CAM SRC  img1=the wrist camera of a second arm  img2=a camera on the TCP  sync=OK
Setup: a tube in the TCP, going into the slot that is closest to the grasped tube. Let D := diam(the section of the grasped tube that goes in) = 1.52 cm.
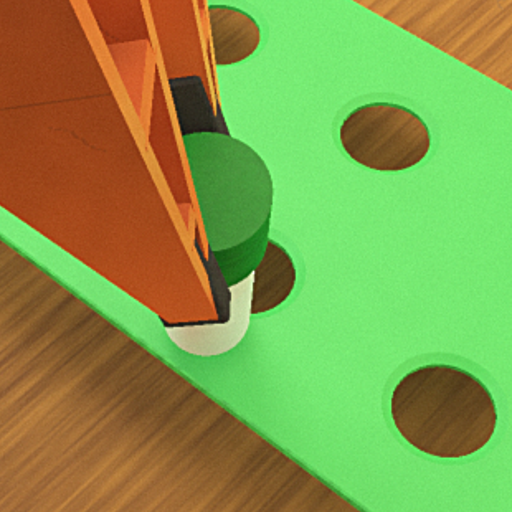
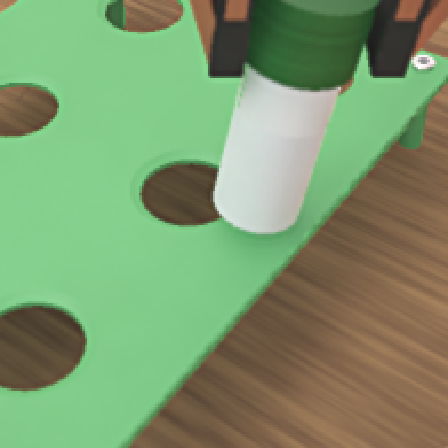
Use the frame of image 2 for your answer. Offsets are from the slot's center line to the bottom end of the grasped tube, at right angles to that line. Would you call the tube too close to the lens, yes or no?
Yes
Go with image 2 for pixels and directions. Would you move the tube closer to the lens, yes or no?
No
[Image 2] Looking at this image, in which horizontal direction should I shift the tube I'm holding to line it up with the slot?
To the left.
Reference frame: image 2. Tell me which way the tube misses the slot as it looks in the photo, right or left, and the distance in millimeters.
Right, 12 millimeters
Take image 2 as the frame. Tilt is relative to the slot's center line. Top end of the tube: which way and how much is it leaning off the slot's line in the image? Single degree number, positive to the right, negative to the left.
10°
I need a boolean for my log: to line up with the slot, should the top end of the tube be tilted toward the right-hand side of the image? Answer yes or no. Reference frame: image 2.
no
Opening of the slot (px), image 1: (247, 269)
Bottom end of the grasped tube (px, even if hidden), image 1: (206, 317)
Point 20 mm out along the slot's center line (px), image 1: (251, 200)
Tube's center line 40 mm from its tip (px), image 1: (205, 209)
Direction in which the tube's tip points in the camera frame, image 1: [0.01, 0.34, 0.94]
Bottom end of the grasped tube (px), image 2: (255, 206)
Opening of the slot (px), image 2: (188, 187)
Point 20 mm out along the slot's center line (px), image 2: (187, 99)
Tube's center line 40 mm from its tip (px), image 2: (310, 11)
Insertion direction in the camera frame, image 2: [0.05, 0.73, 0.68]
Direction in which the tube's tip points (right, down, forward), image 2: [-0.13, 0.72, 0.68]
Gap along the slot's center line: 1 mm
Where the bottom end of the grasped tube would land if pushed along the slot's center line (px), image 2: (254, 211)
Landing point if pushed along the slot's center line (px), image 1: (206, 321)
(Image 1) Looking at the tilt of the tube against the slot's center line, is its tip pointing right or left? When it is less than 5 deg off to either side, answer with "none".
none
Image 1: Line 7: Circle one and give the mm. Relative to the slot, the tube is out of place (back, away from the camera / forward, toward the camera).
Forward, toward the camera, 11 mm
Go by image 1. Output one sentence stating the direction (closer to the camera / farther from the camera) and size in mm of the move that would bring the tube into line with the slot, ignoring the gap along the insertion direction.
Move it 11 mm farther from the camera.
